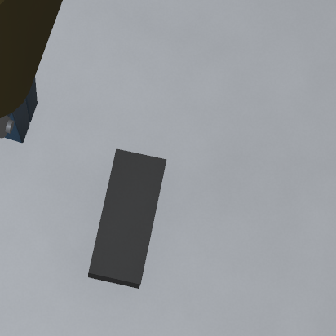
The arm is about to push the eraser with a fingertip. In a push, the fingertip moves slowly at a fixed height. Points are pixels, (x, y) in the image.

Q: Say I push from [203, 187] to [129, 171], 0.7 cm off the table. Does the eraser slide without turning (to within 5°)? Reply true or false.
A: false
